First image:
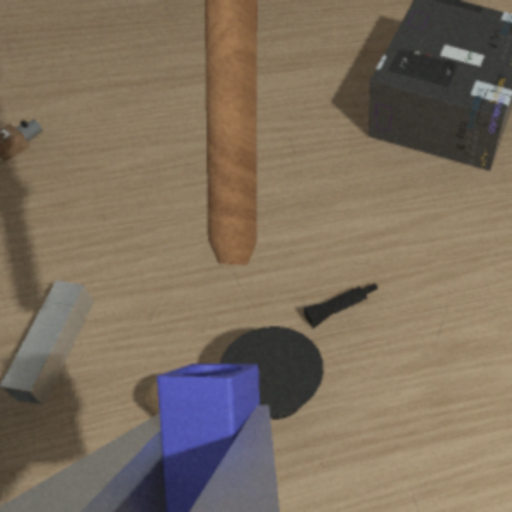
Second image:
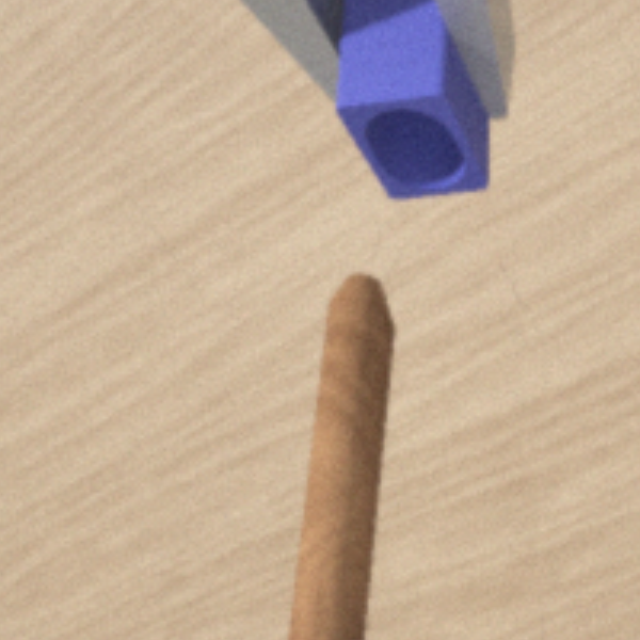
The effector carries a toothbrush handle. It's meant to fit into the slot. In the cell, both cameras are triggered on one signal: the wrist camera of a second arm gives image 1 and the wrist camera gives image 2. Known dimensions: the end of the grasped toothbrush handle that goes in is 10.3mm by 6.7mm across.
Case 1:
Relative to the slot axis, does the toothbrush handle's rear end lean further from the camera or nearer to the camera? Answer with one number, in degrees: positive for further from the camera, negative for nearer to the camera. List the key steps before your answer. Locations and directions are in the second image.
Leading end at [366, 288]
30 mm back along its center line: [340, 519]
If it were straight, that would be at [351, 518]
The difference has a component of 1.7 px further from the camera
At about 3.38 px/mm, that's 1.7 / 3.38 = 0.5 mm
Its rear end leans asin(0.5 / 30) = 1° that way, so its leading end points nearer to the camera
=> 1
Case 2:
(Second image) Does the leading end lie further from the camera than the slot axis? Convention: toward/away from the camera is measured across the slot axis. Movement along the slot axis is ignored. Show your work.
The second image: leading end at [366, 288], slot at [416, 150]
The first image: leading end at [233, 264], slot at [210, 370]
Let g be the gap along the axis, d the offset away from the second image's camera, and s the offset to the right in the second image
s ≈ -5.0 mm
In the second image it looks 16.3 mm out along the axis: 0.77 g + 0.63 d + 0.01 s = 16.3
In the first image it looks 19.1 mm out along the axis: 0.99 g + 0.1 d + 0.1 s = 19.1
Solving: g = 19.6 mm, d = 2.0 mm
=> yes
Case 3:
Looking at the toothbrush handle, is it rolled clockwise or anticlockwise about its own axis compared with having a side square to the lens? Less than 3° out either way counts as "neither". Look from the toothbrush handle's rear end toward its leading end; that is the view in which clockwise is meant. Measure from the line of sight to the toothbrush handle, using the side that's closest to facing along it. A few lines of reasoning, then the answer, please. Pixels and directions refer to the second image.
Across its leading end, its midline runs from [348, 287] to [383, 289]
Square to the camera, that would run from [348, 285] to [383, 291]
So it's rolled about 16° anticlockwise
=> anticlockwise
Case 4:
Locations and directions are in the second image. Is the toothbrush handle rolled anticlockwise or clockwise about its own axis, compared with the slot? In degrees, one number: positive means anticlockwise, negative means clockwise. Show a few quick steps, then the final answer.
Across its leading end, its midline runs from [348, 287] to [383, 289]
Matched to the slot, that would run from [350, 289] to [382, 287]
So it's rolled about 11° clockwise
=> -11
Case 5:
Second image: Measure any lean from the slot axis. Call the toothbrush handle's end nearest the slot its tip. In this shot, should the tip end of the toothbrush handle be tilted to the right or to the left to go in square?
It should be tilted to the left.
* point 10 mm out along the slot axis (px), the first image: [207, 316]
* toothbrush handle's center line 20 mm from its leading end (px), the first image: [232, 146]
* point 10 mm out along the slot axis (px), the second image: [412, 218]
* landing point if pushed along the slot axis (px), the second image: [374, 154]
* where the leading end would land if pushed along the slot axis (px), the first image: [237, 370]
